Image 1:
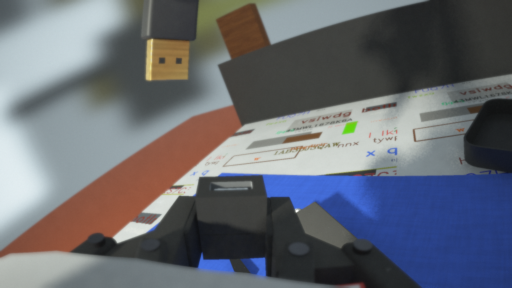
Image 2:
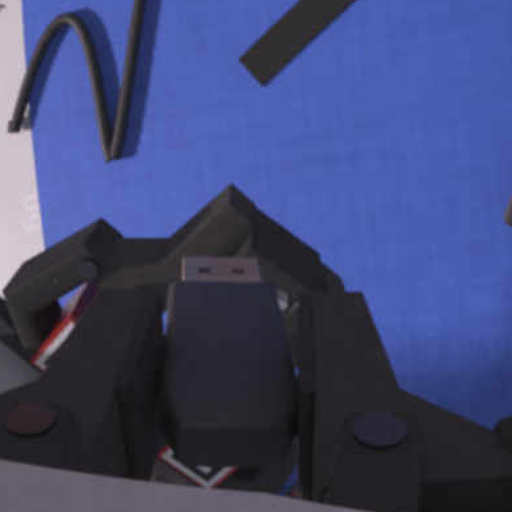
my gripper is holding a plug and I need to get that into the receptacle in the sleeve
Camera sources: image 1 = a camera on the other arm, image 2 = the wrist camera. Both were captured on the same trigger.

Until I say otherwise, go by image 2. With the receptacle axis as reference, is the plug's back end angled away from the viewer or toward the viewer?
toward
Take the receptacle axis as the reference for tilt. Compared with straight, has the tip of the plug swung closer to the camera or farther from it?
farther
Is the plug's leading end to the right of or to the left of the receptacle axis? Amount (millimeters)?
left, 9.7 mm
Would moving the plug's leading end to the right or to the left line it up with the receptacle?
right
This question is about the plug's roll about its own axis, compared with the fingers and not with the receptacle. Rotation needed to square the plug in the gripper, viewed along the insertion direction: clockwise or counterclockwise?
Counterclockwise
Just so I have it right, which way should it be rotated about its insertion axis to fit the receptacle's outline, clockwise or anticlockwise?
Clockwise
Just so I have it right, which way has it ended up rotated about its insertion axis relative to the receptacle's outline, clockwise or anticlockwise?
Anticlockwise
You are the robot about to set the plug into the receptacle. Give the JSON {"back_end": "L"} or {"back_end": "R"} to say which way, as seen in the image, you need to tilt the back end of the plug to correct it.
{"back_end": "L"}
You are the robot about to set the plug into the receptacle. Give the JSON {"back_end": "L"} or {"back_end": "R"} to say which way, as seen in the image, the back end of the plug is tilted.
{"back_end": "R"}
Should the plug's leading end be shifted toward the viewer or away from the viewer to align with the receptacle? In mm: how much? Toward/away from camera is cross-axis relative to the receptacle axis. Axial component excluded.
away, 19.2 mm
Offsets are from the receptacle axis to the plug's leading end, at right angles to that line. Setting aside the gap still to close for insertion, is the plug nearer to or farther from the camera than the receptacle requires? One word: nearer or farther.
nearer
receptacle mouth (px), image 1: (230, 185)
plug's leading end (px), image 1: (167, 80)
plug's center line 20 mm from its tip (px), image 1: (170, 13)
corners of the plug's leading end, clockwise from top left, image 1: (145, 80), (182, 79), (188, 80), (150, 80)
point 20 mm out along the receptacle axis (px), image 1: (228, 118)
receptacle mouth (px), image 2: (270, 294)
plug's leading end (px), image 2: (219, 269)
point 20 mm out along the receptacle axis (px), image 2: (267, 345)
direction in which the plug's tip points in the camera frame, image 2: [-0.12, -0.29, 0.95]
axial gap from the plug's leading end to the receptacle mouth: 29.2 mm
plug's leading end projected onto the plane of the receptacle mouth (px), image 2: (232, 205)
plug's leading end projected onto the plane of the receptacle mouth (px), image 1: (175, 169)
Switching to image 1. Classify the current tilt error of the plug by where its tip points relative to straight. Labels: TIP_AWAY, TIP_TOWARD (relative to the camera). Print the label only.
TIP_TOWARD
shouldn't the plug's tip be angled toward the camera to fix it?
no
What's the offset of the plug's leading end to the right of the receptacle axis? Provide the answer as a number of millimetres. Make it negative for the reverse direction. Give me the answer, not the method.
-16.6
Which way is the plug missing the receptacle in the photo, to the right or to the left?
It's missing it to the left.
